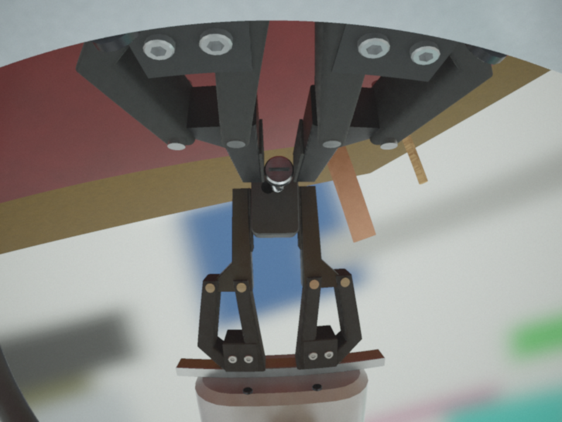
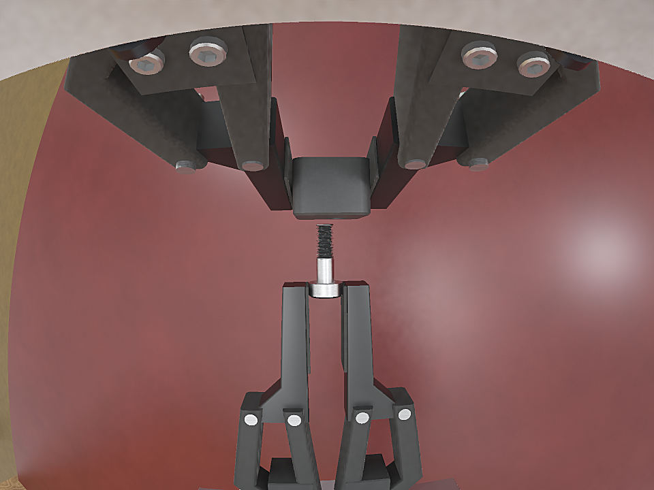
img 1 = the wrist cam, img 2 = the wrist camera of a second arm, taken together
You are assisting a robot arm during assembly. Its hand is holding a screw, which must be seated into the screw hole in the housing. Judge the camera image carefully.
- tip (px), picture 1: [277, 185]
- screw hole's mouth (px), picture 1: [268, 186]
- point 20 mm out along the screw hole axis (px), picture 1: [267, 174]
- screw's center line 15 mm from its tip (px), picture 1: [278, 176]
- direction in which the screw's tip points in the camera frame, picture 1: [-0.03, 0.18, 0.98]
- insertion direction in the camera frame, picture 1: [-0.04, 0.17, 0.98]
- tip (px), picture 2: [324, 224]
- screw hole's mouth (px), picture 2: [337, 218]
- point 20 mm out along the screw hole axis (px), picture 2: [338, 279]
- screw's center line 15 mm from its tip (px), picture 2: [325, 269]
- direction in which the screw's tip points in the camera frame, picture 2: [-0.01, -1.00, -0.04]
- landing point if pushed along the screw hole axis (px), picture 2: [324, 218]
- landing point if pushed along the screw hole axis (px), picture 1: [277, 186]
